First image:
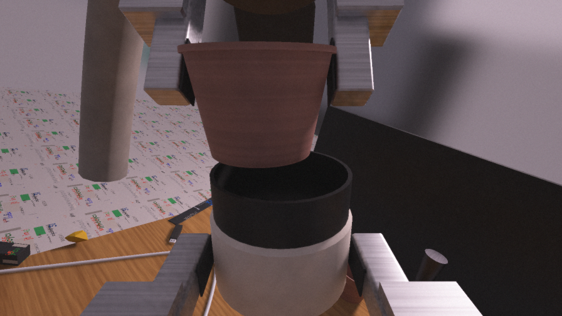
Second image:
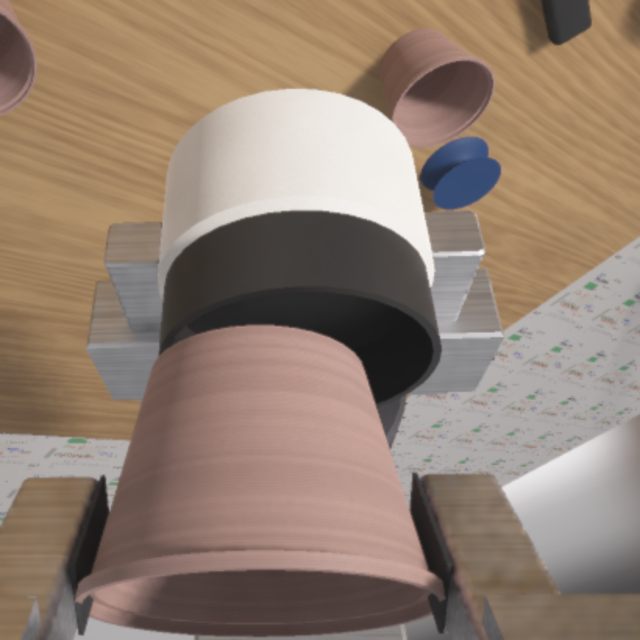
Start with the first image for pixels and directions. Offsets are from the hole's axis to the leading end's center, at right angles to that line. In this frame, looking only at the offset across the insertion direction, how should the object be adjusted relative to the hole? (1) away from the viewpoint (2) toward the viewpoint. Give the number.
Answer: 2
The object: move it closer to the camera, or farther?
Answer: Closer
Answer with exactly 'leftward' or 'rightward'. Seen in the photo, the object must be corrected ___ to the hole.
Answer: rightward
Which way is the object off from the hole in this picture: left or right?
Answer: left
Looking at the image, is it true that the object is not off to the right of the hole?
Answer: Yes
